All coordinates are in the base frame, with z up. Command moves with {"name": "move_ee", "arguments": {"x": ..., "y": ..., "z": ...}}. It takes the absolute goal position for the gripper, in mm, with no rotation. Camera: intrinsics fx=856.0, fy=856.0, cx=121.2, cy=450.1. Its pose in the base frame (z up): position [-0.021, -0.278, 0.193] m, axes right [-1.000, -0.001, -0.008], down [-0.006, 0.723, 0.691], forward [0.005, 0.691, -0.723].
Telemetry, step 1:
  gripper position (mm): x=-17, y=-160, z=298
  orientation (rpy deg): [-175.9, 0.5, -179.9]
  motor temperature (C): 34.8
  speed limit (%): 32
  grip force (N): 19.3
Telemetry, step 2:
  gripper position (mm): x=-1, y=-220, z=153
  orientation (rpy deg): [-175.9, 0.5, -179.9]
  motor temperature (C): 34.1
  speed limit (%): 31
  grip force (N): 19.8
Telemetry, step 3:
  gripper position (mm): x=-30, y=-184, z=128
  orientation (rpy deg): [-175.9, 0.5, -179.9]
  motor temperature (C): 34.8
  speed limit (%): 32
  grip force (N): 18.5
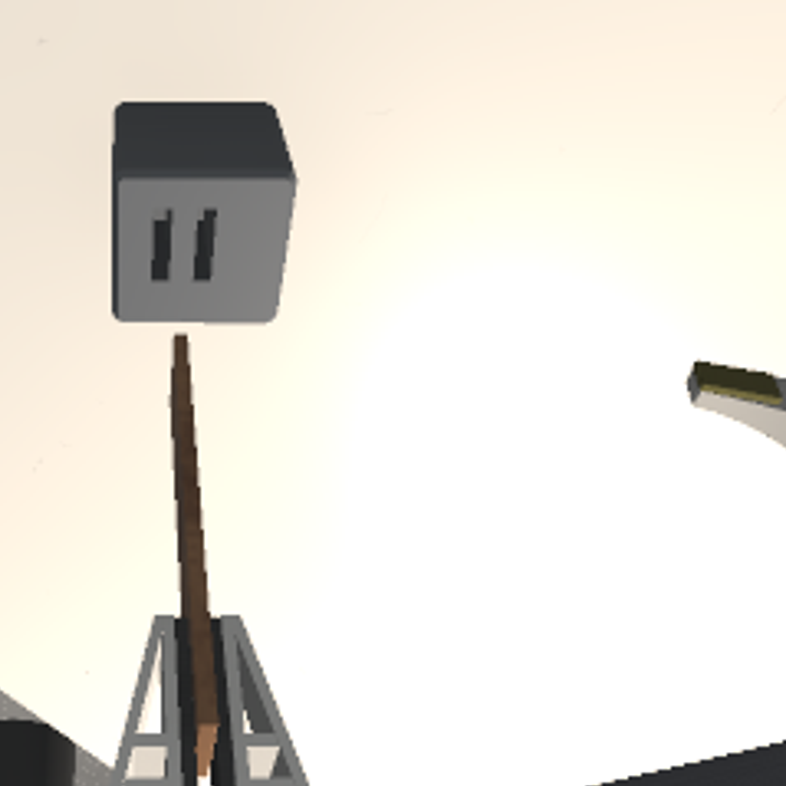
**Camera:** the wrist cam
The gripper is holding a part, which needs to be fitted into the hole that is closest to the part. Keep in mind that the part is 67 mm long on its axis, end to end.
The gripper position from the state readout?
x=-30, y=-184, z=128
